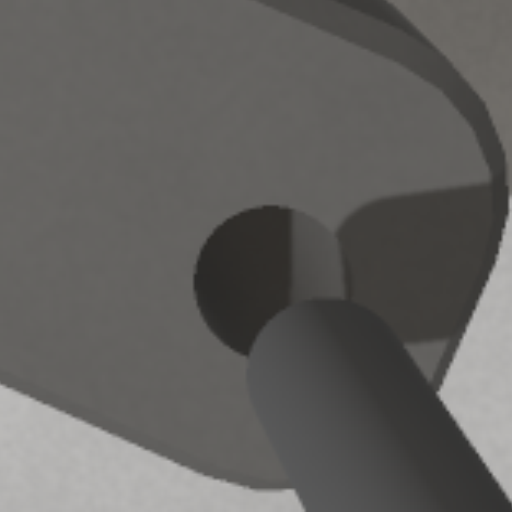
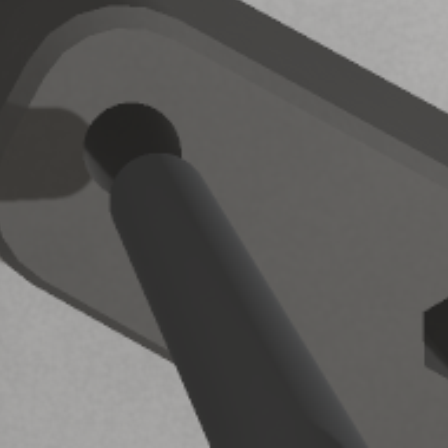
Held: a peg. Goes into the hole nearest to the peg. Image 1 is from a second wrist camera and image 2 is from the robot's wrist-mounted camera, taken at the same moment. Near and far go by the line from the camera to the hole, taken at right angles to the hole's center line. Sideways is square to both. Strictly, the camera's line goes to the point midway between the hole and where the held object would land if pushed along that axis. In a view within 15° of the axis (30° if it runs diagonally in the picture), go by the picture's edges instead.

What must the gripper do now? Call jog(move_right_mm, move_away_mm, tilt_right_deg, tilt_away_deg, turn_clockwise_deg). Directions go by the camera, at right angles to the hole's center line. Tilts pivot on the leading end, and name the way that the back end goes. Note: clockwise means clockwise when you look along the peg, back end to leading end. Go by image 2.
jog(0.0, 0.2, 0, 0, 0)
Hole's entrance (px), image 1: x=273, y=283
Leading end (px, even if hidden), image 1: x=321, y=366
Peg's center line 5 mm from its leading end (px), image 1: x=355, y=424
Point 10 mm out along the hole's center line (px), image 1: x=334, y=386
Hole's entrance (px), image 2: x=132, y=151
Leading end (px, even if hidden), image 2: x=156, y=196
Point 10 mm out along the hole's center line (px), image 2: x=163, y=212
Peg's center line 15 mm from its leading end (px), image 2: x=215, y=311
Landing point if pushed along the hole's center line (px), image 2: x=131, y=149
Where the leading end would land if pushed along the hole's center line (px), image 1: x=274, y=287
